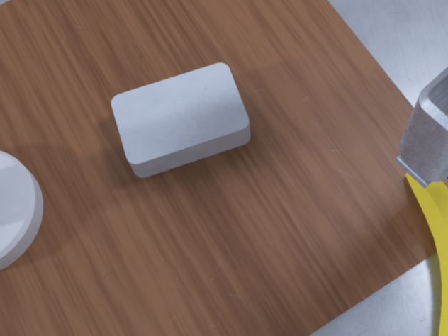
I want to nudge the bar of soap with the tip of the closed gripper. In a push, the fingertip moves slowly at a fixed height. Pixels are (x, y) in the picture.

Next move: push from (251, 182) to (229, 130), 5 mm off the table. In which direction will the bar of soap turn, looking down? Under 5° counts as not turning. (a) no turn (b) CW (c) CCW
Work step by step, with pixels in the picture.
In the picture, it goes mostly up.
The center of mass is at (182, 119). Projected to the push's height, it's at (183, 124).
The push's line passes right of the center of mass.
Pushing up, right of the center of mass, turns it counterclockwise.
Answer: c
